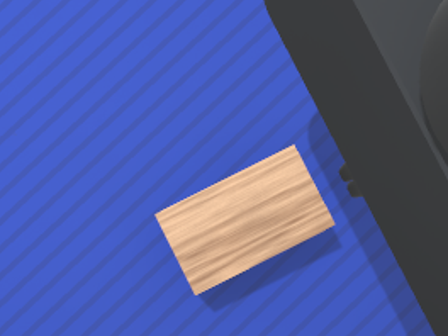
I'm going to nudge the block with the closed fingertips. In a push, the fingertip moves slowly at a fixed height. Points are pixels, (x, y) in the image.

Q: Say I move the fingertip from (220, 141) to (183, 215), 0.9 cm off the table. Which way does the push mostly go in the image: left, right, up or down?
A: down

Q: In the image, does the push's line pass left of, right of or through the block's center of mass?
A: Left of it

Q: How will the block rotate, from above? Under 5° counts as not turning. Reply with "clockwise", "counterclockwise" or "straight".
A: counterclockwise
